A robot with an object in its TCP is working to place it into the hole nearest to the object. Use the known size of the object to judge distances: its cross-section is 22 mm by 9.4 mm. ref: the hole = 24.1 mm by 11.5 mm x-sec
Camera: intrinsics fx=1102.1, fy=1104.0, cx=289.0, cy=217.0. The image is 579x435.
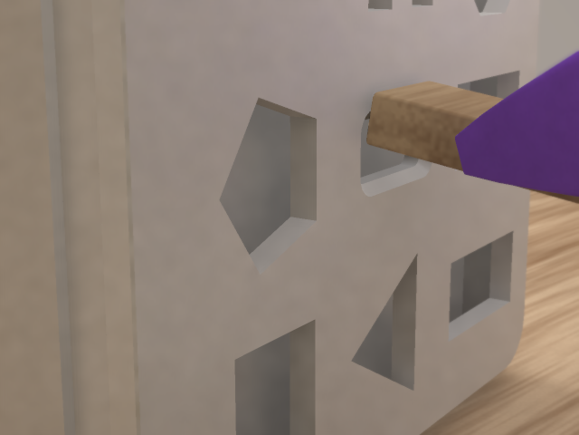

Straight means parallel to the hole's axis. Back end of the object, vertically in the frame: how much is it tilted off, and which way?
9°, down
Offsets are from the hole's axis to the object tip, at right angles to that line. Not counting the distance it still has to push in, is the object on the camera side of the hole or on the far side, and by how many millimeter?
On the camera side, 3 mm.
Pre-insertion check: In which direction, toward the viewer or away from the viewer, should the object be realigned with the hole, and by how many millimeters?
Away from the viewer, 3 mm
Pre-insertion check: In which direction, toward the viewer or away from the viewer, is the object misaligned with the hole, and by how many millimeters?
Toward the viewer, 3 mm
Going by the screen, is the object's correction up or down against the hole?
The correction is down on the screen.
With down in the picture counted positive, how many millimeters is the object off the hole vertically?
-6 mm
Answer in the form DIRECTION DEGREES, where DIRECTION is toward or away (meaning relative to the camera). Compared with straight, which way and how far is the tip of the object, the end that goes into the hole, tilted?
toward 2
